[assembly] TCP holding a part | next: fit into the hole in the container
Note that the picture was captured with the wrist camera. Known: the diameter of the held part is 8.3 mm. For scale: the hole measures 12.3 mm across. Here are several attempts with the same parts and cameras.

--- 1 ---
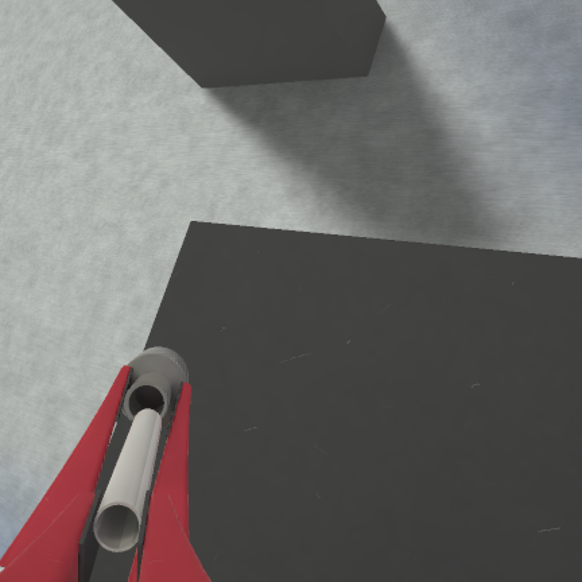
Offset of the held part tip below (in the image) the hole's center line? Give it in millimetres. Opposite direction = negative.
1.1
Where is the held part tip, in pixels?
[147, 423]

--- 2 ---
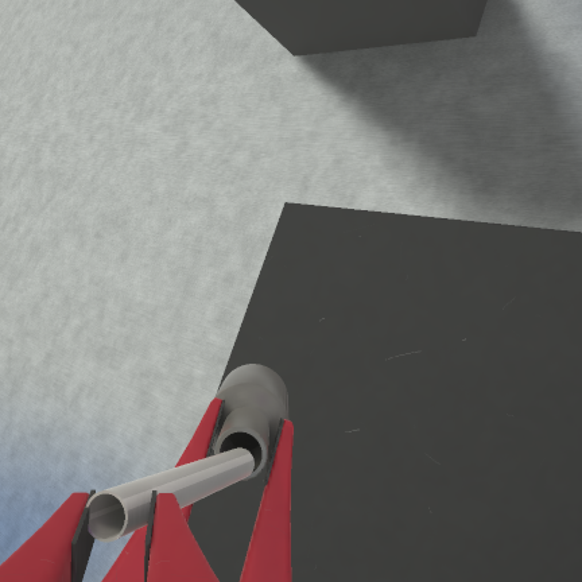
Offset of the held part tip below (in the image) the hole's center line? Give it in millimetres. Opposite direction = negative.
2.4
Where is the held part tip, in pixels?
[240, 463]

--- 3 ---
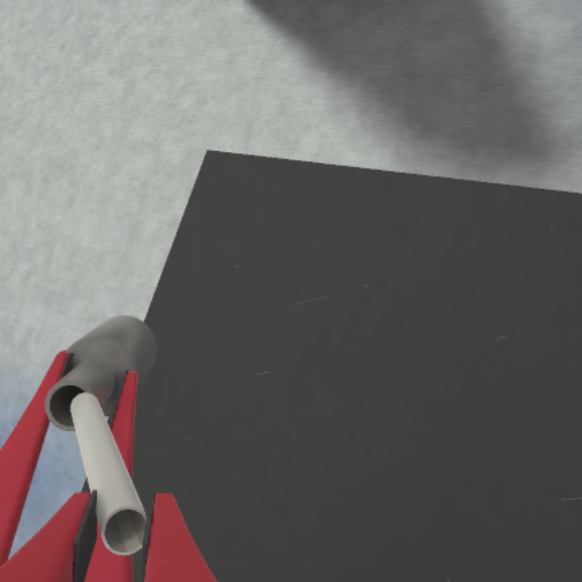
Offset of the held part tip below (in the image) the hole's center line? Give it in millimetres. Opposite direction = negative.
-0.6
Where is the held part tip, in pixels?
[84, 407]

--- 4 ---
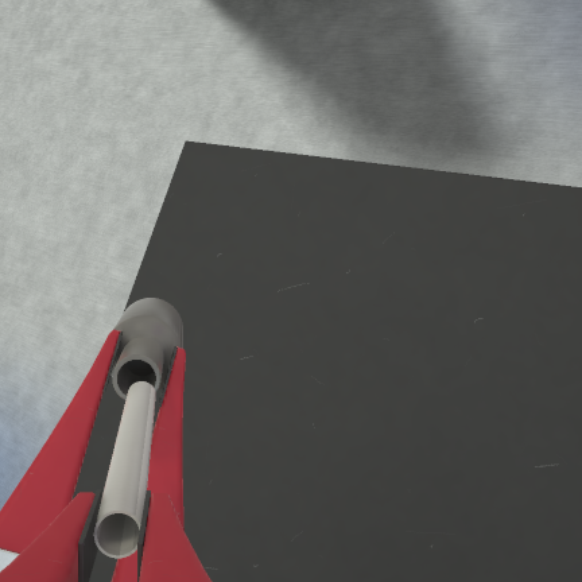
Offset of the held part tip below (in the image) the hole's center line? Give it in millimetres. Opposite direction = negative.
1.6
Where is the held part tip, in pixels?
[141, 395]
